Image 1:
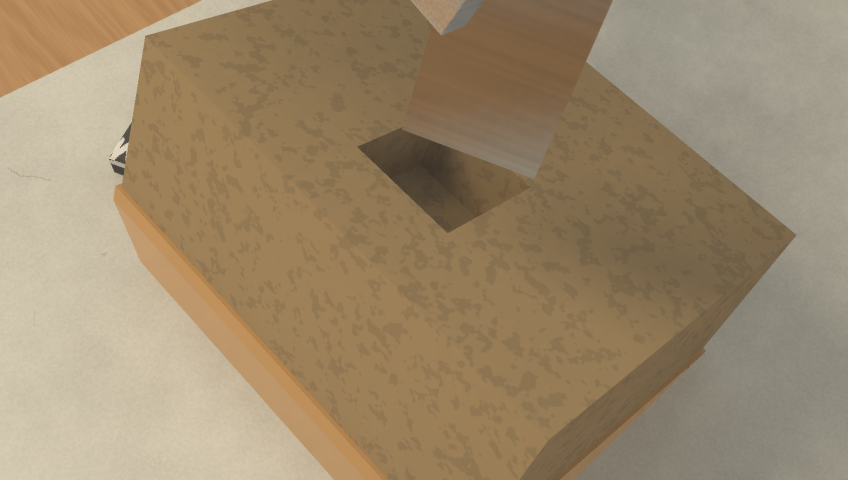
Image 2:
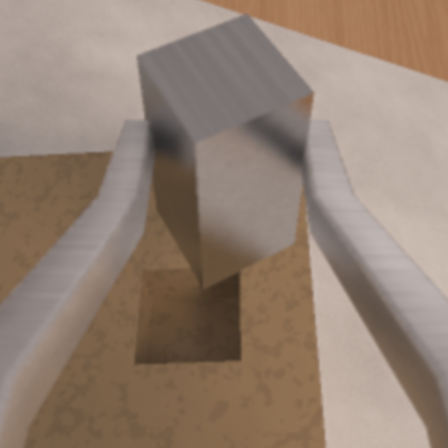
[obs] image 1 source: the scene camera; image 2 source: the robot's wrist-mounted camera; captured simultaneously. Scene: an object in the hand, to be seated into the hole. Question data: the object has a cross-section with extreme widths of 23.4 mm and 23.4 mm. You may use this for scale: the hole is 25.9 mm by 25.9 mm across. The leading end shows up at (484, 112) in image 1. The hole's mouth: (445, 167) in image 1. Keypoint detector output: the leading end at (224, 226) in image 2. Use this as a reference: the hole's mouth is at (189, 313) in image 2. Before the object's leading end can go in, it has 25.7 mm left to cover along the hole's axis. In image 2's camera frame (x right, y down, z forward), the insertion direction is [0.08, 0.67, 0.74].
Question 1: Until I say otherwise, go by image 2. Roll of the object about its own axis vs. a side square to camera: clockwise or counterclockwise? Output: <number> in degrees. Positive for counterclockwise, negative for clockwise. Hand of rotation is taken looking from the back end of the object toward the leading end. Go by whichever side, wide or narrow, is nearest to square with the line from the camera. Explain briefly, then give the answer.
Across its leading end, its midline runs from (178, 248) to (267, 205)
Square to the camera, that would run from (173, 226) to (274, 226)
So it's rolled about 29° counterclockwise
Answer: 29
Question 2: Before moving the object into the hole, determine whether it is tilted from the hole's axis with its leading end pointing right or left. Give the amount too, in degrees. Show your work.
Leading end at (224, 226)
50 mm back along its center line: (223, 78)
If it were straight, that would be at (200, 72)
The difference has a component of 20.6 px right
At about 5.53 px/mm, that's 20.6 / 5.53 = 3.7 mm
Its back end leans asin(3.7 / 50) = 4° that way, so its leading end points left
Answer: left, 4°
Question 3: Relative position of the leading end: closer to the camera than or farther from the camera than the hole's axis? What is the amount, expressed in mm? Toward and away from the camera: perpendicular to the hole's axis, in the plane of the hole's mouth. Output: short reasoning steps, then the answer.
Image 2: leading end at (224, 226), hole at (189, 313)
Image 1: leading end at (484, 112), hole at (445, 167)
Let g be the gap along the axis, d the offset away from image 2's camera, and s the offset to the right in image 2
s ≈ 12.3 mm
In image 2 it looks 16.7 mm out along the axis: 0.47 g + 0.88 d - 0.06 s = 16.7
In image 1 it looks 11.4 mm out along the axis: 0.78 g - 0.18 d - 0.6 s = 11.4
Solving: g = 25.5 mm, d = 6.2 mm
Answer: farther, 6.2 mm
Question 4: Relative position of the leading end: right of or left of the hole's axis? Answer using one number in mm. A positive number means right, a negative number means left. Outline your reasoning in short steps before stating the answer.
Leading end at (224, 226), hole at (189, 313)
Gap along the axis ≈ 25.7 mm
Pushed straight in, it lands at (232, 282)
Its miss has a component of 48.7 px right
Scale that way ≈ 3.95 px/mm
Offset = 48.7 / 3.95 = 12.3 mm
Answer: 12.3
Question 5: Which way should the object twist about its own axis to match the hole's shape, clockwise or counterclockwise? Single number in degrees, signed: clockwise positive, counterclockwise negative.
29
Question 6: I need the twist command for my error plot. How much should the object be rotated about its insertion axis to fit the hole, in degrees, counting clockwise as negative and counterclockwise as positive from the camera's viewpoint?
-29°
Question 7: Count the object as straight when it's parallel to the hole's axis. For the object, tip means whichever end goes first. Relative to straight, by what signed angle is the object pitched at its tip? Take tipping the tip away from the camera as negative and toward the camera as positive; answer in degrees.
-3°
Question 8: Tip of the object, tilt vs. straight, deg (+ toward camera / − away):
-3°
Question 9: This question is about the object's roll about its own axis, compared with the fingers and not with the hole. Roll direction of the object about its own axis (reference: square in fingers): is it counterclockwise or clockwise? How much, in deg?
counterclockwise, 29°
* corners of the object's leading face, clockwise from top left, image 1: (438, 51), (559, 97), (534, 179), (401, 129)
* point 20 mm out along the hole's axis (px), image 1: (479, 91)
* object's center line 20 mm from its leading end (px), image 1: (518, 19)
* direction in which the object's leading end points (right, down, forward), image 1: [-0.23, 0.65, 0.72]
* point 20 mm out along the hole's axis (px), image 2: (178, 272)
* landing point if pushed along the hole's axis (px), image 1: (437, 213)
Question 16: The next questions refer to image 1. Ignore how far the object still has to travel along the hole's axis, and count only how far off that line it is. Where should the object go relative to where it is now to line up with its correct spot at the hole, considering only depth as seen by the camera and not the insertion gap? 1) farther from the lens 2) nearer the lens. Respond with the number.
1
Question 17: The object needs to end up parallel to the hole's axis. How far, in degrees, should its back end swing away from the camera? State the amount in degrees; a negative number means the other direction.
3
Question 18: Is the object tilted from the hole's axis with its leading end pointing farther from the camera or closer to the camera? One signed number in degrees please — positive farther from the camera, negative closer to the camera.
3
